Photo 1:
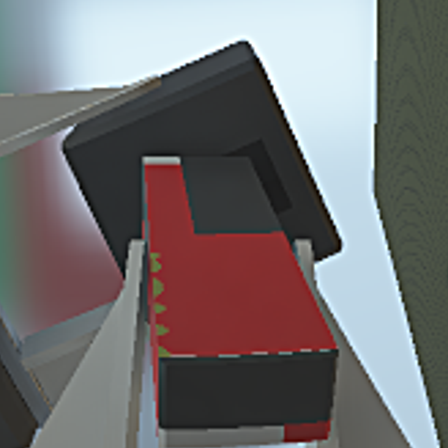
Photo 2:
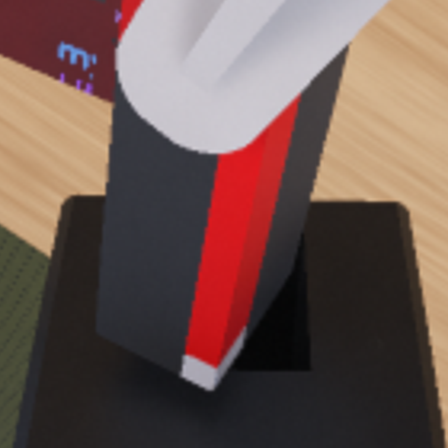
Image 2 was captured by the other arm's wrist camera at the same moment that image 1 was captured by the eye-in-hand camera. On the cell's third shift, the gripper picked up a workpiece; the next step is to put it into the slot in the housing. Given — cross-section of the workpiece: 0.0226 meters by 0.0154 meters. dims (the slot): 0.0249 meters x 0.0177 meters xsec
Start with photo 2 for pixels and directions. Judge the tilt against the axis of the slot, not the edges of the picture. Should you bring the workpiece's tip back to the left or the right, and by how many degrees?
The right, 7°
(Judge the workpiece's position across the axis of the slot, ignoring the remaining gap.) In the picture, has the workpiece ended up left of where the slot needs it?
Yes
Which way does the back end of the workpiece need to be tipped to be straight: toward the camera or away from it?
The back end needs to be tipped toward the camera.
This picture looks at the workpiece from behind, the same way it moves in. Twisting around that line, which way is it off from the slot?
Clockwise.
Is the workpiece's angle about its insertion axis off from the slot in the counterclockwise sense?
No.
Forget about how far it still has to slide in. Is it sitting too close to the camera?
Yes
